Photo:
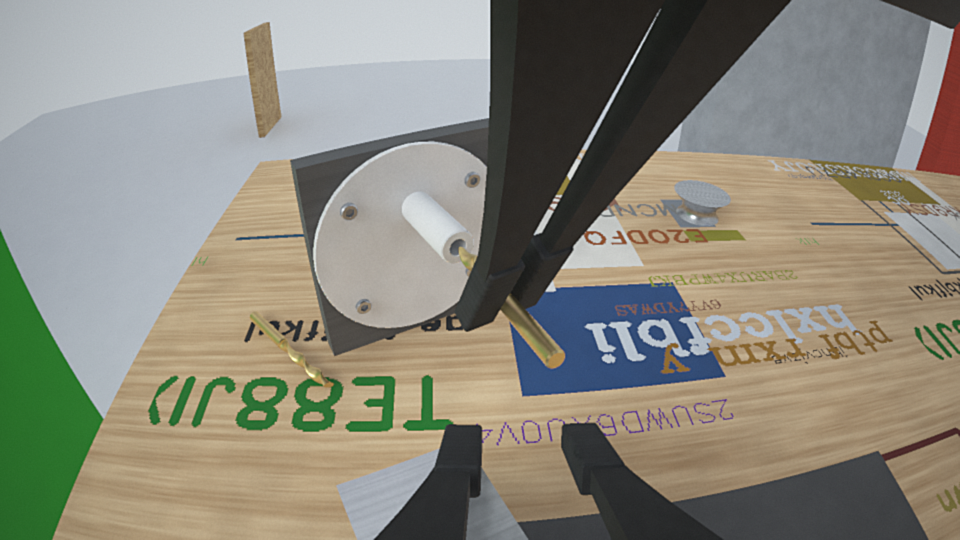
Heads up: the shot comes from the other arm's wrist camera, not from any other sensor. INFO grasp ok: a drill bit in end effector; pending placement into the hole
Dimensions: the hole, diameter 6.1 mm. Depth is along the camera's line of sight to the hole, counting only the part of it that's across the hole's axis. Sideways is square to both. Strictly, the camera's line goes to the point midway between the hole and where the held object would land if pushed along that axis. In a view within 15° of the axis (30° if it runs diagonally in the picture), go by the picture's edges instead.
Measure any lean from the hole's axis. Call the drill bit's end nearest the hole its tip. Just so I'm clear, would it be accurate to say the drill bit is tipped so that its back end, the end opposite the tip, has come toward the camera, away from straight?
Yes
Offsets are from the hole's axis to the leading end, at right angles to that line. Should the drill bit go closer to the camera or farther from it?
Closer
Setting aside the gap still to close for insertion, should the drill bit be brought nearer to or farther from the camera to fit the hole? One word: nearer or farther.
nearer
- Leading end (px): (463,252)
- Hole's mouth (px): (458,247)
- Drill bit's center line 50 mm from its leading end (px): (532,332)
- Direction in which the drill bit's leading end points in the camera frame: [-0.38, -0.42, 0.82]
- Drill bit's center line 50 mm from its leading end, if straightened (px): (556,343)
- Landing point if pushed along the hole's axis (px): (459,248)
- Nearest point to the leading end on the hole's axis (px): (462,251)
